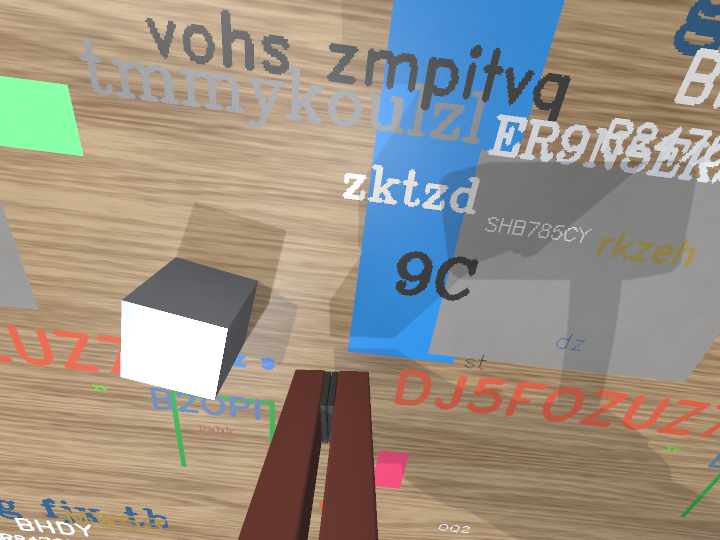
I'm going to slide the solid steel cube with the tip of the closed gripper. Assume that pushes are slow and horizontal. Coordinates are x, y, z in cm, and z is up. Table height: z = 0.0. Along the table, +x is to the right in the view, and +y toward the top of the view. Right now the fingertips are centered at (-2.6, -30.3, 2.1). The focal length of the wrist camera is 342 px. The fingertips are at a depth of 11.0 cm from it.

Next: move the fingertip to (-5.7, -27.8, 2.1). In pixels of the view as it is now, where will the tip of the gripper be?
(223, 322)

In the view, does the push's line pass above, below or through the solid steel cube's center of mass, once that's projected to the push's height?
Above it

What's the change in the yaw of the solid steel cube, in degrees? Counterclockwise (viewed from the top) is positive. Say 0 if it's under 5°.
24
